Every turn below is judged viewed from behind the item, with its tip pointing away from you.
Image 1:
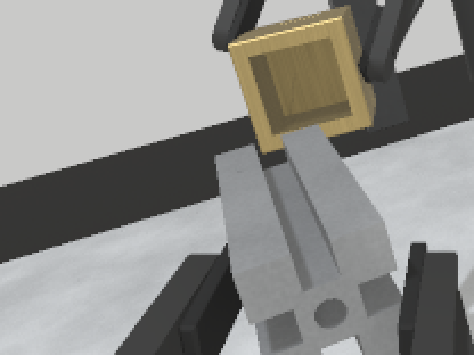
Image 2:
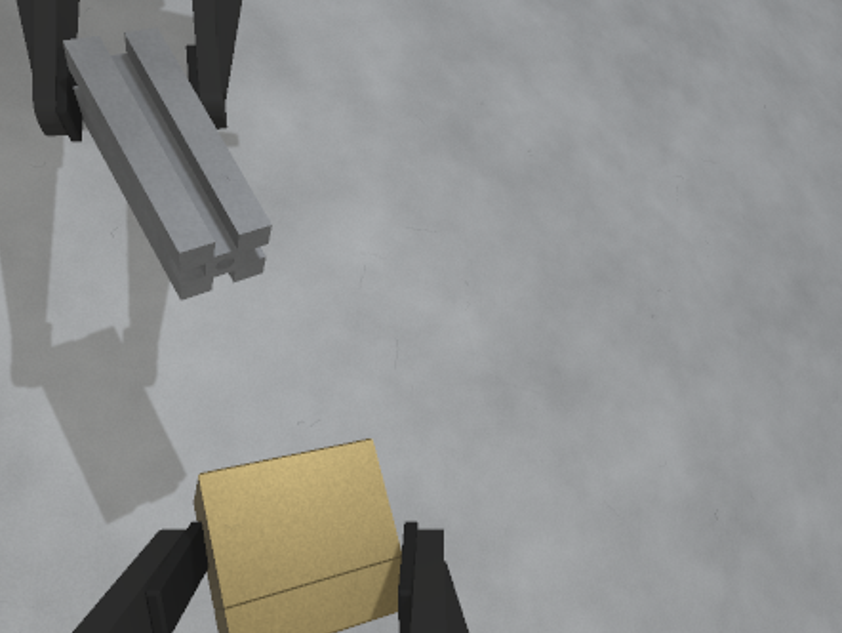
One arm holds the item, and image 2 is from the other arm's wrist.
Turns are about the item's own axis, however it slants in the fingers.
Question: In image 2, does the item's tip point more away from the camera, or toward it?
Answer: Toward
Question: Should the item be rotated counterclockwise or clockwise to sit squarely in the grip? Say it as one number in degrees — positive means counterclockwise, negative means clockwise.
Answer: -12
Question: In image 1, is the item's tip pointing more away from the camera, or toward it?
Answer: Away
